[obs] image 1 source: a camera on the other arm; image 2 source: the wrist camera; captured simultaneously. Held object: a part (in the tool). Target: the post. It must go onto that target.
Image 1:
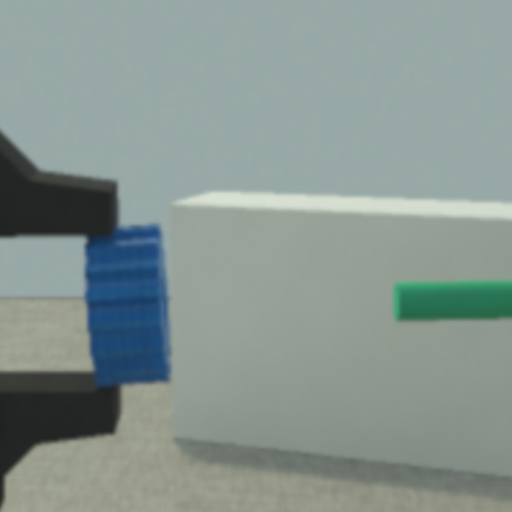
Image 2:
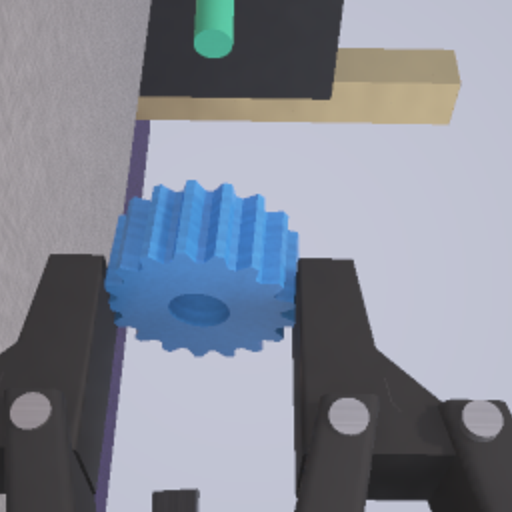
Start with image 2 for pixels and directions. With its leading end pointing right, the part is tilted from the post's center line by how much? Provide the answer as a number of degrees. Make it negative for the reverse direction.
4
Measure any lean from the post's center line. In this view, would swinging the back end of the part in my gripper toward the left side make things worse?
Yes
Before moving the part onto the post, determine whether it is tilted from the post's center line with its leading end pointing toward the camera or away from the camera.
Away
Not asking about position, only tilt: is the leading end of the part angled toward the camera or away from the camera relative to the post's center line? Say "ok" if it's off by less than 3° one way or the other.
Away
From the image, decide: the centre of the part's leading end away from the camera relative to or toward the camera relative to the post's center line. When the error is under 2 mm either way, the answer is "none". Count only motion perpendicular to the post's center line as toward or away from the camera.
none
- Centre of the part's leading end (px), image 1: (164, 303)
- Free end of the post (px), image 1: (395, 301)
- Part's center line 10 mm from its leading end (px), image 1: (105, 307)
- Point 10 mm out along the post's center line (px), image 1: (336, 303)
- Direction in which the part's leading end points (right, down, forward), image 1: [0.99, -0.06, -0.13]
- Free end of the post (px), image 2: (213, 44)
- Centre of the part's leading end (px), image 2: (208, 241)
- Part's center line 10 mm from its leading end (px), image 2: (200, 298)
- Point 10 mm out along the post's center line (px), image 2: (210, 88)
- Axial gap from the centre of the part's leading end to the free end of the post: 38.9 mm
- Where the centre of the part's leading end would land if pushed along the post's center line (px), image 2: (217, 46)
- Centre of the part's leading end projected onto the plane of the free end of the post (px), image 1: (396, 298)
